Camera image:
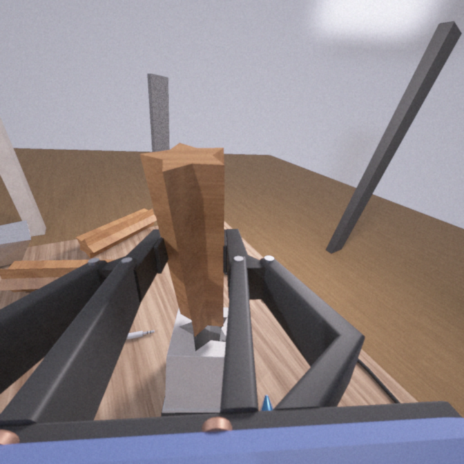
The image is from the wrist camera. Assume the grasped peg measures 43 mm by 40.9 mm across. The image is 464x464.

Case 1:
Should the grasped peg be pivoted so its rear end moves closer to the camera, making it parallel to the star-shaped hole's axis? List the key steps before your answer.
If it were straight, the grasped peg would be seen about 47° from end-on
It's seen about 29° from end-on
Its rear end leans 47 - 29 = 18° closer to the camera, so its tip points farther from the camera
Final answer: No
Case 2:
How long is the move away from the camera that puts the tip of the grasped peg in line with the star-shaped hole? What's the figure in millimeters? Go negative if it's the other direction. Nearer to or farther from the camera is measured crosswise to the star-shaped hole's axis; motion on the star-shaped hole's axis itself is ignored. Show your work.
Tip at (204, 313), star-shaped hole at (206, 327)
Gap along the axis ≈ 14.0 mm
Pushed straight in, it lands at (202, 324)
Its miss has a component of 3.0 px farther from the camera
Scale that way ≈ 0.82 px/mm
Offset = 3.0 / 0.82 = 3.7 mm
Final answer: -3.7
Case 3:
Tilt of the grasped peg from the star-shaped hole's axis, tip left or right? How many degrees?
Right, 6 degrees
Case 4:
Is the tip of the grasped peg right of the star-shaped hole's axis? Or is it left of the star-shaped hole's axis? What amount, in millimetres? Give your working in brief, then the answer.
Tip at (204, 313), star-shaped hole at (206, 327)
Gap along the axis ≈ 14.0 mm
Pushed straight in, it lands at (202, 324)
Its miss has a component of 3.9 px left
Scale that way ≈ 1.03 px/mm
Offset = 3.9 / 1.03 = 3.8 mm
Final answer: Left, 3.8 mm
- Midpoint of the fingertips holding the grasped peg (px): (196, 241)
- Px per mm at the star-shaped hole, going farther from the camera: 0.8
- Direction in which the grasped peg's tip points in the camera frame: [-0.03, 0.78, 0.62]
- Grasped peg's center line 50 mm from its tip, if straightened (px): (209, 268)
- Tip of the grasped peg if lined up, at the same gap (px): (207, 316)
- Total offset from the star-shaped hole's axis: 5.2 mm
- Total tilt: 19 degrees
